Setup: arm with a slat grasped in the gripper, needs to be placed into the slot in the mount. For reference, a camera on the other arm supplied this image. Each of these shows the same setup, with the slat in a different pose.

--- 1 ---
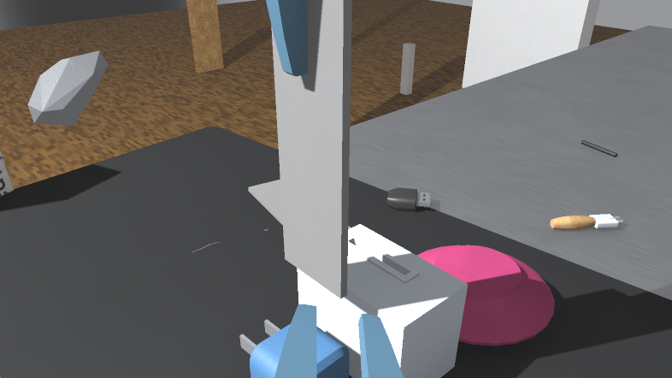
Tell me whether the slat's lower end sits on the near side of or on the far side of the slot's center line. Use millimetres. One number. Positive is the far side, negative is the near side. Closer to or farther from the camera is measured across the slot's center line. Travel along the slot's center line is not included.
-23

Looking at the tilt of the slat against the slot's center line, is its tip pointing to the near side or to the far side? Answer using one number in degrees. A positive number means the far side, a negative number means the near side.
0

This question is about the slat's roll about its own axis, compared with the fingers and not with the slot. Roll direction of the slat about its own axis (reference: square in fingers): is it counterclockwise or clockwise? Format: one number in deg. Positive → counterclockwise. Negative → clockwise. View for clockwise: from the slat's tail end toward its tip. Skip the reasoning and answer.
0

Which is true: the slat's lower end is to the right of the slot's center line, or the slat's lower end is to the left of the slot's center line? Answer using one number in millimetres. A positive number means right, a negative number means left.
-24

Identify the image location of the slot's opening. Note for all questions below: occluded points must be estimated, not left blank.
x=378, y=255

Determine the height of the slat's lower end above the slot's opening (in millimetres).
6 mm

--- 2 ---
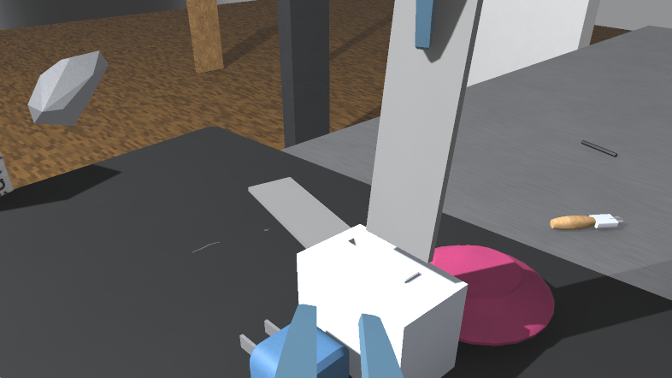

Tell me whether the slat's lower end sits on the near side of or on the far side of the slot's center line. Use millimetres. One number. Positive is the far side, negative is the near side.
-6

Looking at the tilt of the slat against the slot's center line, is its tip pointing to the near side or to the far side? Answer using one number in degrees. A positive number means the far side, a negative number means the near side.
-5

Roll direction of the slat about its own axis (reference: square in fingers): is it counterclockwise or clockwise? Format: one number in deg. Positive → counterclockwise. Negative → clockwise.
-29

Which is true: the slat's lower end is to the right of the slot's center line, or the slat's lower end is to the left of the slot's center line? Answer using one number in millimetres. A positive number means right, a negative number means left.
7

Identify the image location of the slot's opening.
x=378, y=255

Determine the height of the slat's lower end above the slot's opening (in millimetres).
10 mm

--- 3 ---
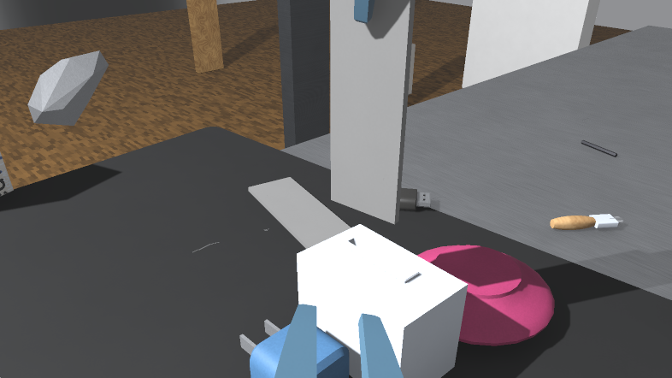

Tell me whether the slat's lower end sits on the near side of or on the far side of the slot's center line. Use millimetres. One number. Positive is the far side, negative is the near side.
8

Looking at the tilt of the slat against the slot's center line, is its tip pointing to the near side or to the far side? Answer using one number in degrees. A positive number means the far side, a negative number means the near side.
0

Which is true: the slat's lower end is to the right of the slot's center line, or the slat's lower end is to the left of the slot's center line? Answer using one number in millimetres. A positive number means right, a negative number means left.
-7

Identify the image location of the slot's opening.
x=378, y=255

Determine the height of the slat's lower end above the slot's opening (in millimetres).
16 mm

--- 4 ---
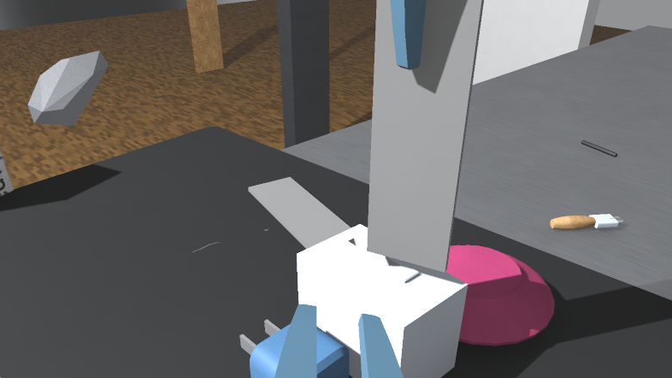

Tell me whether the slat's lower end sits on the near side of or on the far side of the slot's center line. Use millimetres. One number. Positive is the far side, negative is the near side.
-10

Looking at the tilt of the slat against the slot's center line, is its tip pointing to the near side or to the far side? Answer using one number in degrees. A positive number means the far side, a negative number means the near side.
0

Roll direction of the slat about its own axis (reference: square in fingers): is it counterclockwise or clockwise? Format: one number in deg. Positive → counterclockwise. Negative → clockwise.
21

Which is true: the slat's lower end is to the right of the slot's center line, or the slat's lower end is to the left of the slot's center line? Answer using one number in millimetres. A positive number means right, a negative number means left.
11

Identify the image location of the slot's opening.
x=378, y=255

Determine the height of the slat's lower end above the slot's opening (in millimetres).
6 mm
